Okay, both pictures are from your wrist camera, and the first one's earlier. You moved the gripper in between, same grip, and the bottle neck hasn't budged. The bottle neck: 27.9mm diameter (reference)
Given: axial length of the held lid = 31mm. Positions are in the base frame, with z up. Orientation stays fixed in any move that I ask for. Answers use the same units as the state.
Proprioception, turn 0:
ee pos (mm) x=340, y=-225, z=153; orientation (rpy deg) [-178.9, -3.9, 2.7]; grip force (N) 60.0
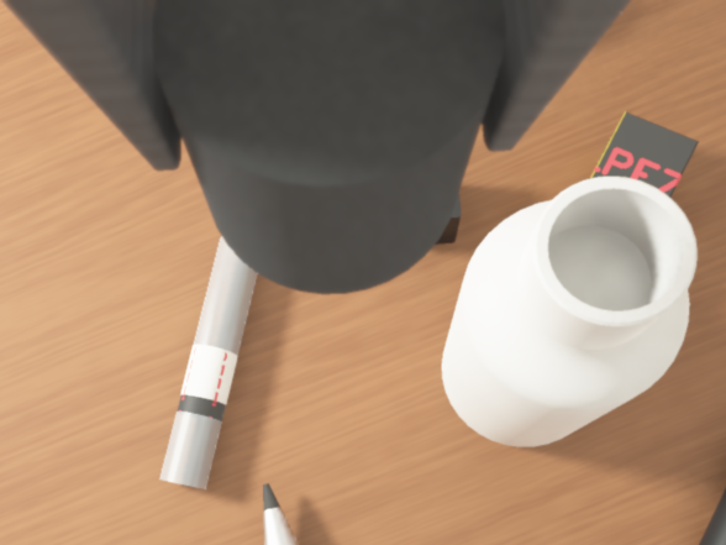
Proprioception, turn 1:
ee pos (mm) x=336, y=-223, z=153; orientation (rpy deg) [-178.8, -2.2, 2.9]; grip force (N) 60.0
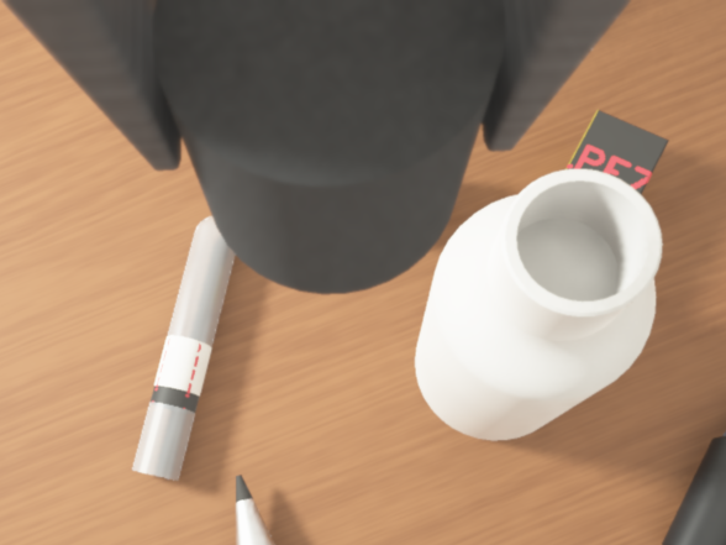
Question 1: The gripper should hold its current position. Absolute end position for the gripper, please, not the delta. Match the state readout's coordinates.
x=336, y=-223, z=153
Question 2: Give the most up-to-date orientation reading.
[-178.8, -2.2, 2.9]
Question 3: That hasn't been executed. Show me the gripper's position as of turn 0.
x=340, y=-225, z=153
